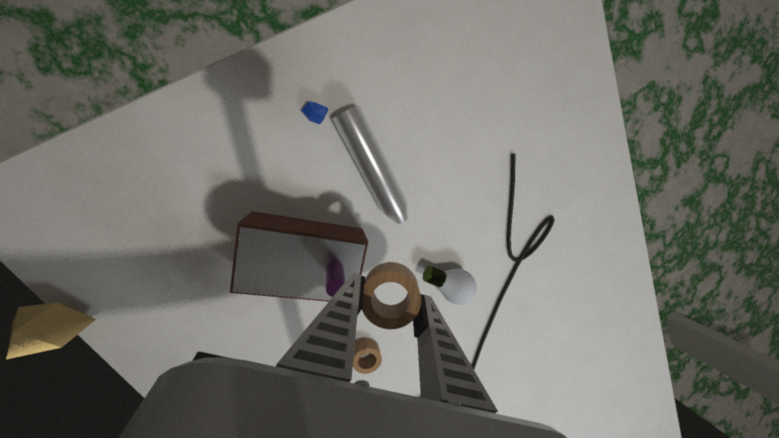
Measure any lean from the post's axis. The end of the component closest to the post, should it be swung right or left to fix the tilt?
It should be swung left.
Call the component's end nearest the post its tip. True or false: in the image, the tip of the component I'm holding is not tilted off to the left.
True
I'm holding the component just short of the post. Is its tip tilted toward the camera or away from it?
Away from the camera.
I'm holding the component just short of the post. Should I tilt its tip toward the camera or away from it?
Toward the camera.
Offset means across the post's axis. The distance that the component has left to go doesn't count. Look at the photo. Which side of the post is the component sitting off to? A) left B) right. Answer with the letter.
B
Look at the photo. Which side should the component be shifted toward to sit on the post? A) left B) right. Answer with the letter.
A
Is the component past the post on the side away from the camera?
No
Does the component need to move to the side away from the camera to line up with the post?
Yes
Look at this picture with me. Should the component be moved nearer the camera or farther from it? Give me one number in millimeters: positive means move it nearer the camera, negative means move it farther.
-14 mm
